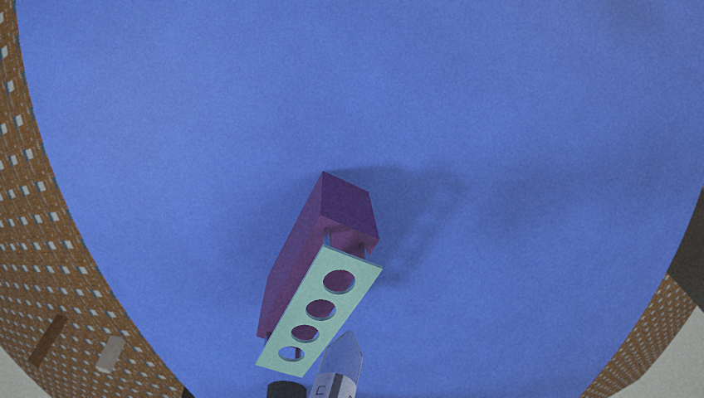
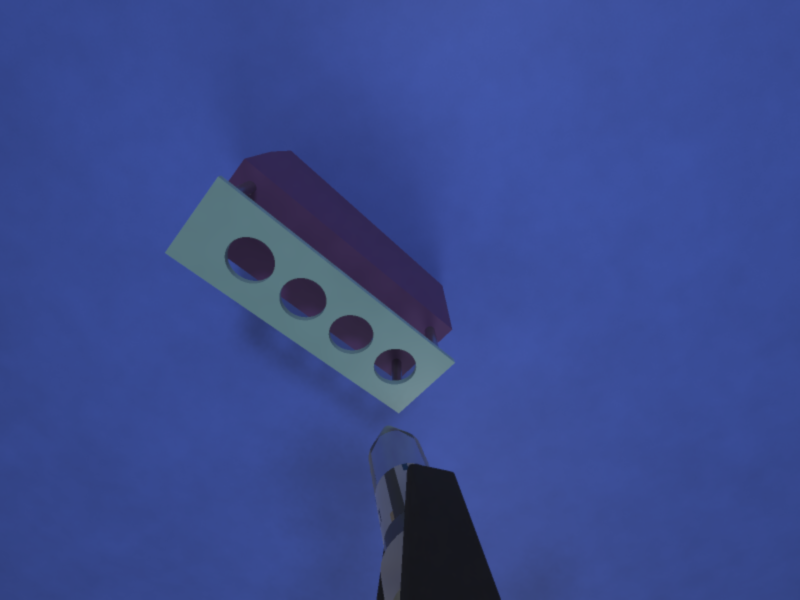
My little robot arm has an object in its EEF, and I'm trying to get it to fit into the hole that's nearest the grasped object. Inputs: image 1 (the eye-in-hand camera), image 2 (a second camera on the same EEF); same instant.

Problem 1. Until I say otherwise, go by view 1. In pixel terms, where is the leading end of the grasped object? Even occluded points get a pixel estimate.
[350, 333]

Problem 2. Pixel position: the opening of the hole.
[339, 282]

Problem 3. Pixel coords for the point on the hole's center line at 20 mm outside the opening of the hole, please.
[341, 307]

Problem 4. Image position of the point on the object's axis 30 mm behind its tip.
[336, 382]

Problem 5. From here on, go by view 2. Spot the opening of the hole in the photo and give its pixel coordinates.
[395, 367]

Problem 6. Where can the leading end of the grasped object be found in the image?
[388, 430]

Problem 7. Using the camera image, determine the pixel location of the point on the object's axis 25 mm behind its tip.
[401, 475]

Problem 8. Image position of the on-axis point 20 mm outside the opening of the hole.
[396, 397]

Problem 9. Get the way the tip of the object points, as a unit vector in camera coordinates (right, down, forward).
[-0.19, -0.18, 0.96]

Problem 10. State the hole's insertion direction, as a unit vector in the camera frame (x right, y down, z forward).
[-0.04, -0.41, 0.91]

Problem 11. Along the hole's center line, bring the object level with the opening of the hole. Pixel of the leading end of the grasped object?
[387, 371]

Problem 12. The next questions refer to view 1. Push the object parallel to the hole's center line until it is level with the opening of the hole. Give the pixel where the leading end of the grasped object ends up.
[344, 285]

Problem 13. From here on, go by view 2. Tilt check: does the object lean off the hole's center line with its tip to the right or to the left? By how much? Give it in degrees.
left, 9°

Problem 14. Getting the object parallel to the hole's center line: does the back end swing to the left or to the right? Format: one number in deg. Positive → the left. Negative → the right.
+9

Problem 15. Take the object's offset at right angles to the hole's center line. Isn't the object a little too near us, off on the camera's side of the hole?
No

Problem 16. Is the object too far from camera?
Yes

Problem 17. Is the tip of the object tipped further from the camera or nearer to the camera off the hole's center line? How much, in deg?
further, 14°

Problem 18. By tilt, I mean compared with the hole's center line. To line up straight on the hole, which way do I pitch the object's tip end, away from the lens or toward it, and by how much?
Toward the lens, 14°

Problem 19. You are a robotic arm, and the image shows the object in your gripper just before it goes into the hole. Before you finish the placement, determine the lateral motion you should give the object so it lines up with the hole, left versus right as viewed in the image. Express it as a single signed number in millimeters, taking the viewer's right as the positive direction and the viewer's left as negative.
+3.1 mm

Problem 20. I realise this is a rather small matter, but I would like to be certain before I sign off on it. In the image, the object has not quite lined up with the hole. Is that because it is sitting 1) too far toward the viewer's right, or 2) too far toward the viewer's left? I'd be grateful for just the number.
2
